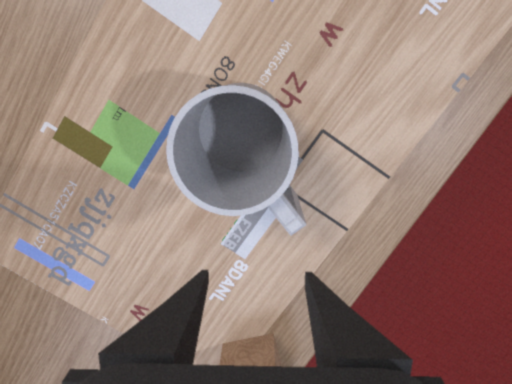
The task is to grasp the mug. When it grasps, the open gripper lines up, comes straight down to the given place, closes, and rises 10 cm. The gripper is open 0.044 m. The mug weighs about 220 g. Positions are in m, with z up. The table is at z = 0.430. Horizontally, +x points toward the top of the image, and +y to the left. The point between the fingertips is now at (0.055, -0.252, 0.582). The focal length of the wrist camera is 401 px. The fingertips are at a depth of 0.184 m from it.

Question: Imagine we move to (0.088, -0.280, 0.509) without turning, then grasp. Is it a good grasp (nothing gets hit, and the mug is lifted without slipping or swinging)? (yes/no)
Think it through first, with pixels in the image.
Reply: Open fingertips: (266, 170) and (338, 171)
Their height above the table: 0.079 m
Way in: clear.
The fingers overlap it by 0.022 m from their tips.
Width at the pads: 0.008 m
Once gripped, the pads press on it head-on.
Weight: about 220 g
Center of mass: (243, 145), 0.028 m horizontally from the middle of where it's gripped
The pads can hold that.
Answer: yes

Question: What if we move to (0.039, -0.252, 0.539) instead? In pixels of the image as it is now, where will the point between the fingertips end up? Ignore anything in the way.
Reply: (257, 266)

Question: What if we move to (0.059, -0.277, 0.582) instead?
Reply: (310, 268)

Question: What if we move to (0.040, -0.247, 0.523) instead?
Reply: (249, 252)
